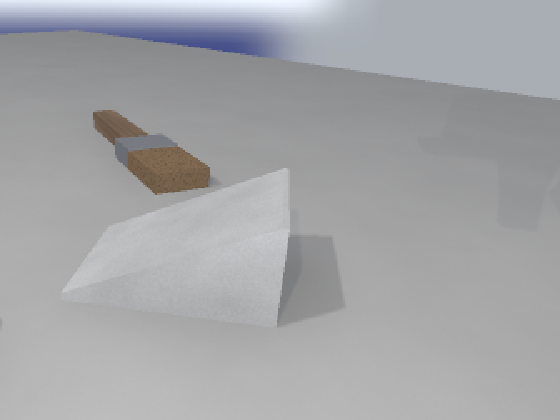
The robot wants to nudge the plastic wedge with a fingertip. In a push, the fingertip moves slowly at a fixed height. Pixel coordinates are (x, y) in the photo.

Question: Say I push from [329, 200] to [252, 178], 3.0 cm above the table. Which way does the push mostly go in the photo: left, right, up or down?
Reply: left

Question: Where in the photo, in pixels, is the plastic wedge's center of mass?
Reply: [208, 247]

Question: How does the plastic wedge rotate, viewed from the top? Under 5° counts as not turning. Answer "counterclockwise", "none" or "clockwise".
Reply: counterclockwise
